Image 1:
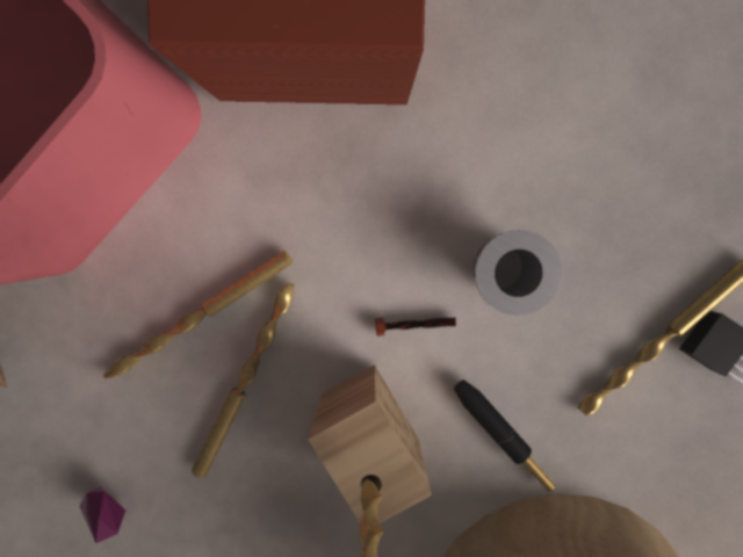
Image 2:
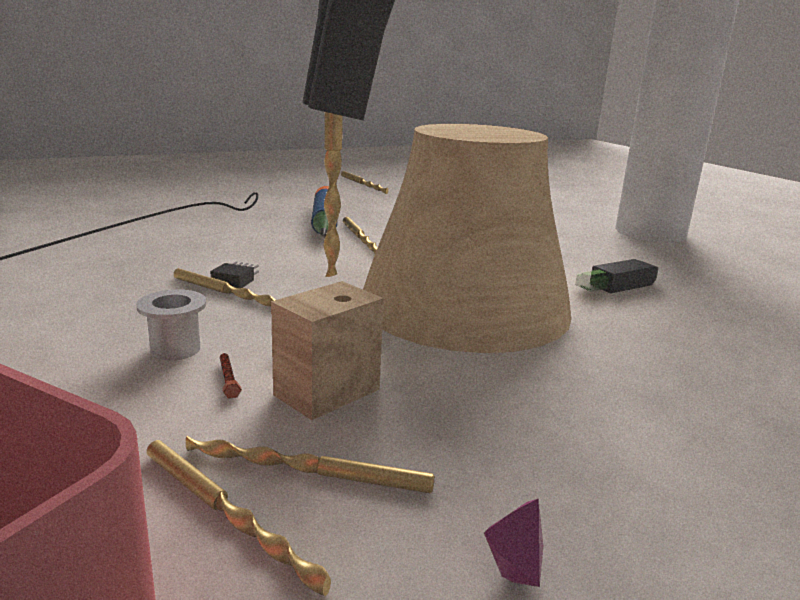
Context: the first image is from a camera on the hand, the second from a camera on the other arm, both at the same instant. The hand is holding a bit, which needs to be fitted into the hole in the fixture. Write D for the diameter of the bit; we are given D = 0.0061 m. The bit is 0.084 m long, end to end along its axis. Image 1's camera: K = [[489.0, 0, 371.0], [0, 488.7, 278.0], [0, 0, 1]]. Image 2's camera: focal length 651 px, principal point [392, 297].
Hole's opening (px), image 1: [370, 484]
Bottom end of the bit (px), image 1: [371, 487]
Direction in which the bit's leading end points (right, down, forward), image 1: [0.00, -0.11, 0.99]
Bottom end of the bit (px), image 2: [331, 274]
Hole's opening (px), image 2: [342, 298]
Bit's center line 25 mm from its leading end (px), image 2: [332, 209]
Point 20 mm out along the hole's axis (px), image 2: [343, 248]
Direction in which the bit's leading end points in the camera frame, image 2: [-0.05, 0.93, 0.37]
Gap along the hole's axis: 0.0098 m
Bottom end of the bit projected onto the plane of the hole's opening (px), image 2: [331, 299]
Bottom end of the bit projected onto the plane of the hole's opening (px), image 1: [371, 471]
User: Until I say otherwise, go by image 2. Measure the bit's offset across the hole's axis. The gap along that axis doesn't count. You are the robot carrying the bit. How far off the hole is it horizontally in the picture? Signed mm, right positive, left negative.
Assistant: -4.4 mm
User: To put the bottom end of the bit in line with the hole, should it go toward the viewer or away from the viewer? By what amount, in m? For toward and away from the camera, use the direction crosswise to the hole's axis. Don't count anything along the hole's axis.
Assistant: 0.0007 m away
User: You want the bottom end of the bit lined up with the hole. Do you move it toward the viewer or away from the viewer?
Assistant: Away
